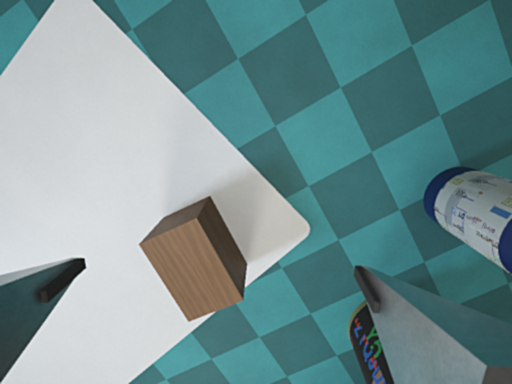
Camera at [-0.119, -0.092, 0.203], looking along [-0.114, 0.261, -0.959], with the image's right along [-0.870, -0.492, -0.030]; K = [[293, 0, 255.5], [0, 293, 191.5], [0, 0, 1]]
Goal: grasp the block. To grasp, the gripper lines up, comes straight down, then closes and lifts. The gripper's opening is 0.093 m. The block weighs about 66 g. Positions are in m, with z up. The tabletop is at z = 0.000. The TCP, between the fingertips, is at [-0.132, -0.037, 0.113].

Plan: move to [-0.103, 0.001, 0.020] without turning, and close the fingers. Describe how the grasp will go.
It slips out as the fingers close.
